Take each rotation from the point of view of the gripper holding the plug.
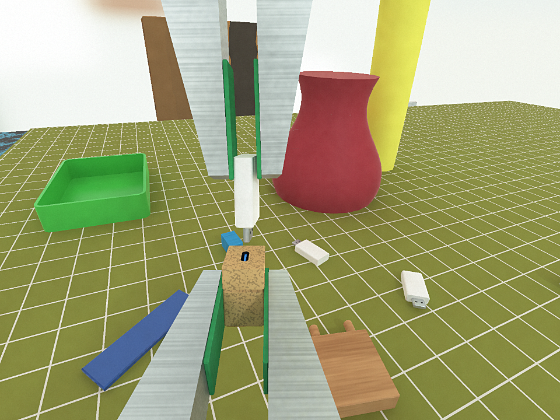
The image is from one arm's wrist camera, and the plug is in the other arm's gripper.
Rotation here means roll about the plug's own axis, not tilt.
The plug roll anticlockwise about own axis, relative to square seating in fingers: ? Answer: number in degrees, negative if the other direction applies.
-8
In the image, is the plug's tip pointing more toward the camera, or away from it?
Away
